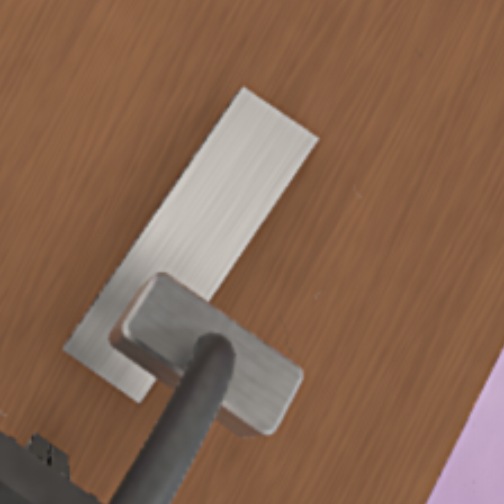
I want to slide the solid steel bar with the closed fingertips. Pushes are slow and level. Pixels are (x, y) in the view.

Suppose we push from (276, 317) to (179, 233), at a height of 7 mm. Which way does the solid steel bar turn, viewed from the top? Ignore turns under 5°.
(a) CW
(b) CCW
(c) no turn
c
